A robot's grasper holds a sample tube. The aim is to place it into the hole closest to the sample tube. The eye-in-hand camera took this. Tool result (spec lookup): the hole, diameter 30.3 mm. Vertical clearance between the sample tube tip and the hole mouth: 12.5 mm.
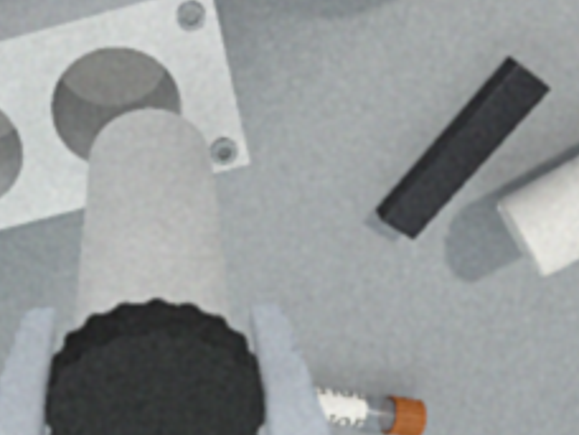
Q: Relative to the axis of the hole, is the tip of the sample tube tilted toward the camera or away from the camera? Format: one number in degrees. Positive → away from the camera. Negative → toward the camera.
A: -1

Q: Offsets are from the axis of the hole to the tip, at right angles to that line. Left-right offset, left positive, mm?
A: -6 mm

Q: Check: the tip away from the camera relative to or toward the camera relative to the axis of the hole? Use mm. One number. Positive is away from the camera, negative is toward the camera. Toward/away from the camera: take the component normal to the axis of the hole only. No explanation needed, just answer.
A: 8

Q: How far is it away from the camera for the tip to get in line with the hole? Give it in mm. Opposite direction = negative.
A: -8

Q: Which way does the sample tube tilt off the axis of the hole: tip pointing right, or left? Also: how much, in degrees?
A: Right, 3°

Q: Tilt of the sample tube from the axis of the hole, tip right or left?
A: Right

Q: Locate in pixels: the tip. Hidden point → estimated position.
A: (150,163)

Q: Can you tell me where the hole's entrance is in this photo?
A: (116,109)

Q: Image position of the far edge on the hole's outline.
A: (123,168)

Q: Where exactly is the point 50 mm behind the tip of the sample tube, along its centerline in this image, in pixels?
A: (153,293)

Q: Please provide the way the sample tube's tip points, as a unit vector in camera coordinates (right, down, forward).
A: [-0.03, -0.59, 0.80]

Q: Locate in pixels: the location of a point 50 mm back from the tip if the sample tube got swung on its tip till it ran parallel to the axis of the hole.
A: (168,287)

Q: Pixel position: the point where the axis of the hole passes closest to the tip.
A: (118,133)

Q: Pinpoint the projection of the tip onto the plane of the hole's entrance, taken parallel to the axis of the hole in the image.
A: (147,139)

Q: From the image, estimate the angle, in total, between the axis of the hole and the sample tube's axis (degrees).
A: 3°
